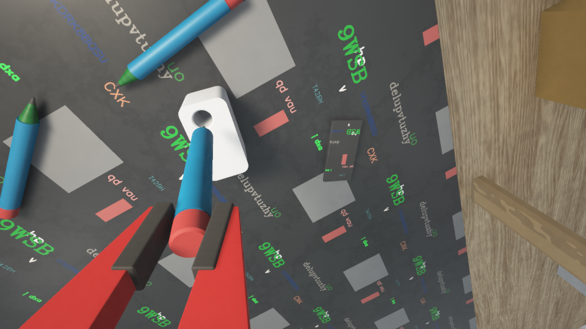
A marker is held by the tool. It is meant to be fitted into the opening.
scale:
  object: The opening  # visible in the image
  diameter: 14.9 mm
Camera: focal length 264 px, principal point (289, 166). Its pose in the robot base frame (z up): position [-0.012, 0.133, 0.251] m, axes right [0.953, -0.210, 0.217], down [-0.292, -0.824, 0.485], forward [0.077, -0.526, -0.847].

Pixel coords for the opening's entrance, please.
(202, 119)
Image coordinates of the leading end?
(203, 126)
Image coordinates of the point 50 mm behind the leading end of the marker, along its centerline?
(200, 154)
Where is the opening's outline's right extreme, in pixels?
(212, 121)
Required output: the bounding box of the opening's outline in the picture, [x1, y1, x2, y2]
[193, 110, 212, 128]
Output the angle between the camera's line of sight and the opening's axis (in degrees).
19.8°
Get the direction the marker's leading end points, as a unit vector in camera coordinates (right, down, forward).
[-0.24, -0.45, 0.86]
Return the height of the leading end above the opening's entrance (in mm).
15.4 mm
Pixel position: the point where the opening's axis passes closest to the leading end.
(201, 126)
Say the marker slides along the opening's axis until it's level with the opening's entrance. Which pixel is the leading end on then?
(205, 120)
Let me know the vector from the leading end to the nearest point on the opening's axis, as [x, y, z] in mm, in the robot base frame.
[-1.4, 0.7, 0.0]
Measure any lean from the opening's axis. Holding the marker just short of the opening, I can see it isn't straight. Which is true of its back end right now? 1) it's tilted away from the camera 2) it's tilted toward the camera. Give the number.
2
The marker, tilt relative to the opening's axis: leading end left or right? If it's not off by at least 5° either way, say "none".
none
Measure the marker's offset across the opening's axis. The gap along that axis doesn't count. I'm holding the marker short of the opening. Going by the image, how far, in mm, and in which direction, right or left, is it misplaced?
1.6 mm, right
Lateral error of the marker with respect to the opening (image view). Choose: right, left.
Right
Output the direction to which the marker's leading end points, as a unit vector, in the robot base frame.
[-0.03, -0.03, -1.00]
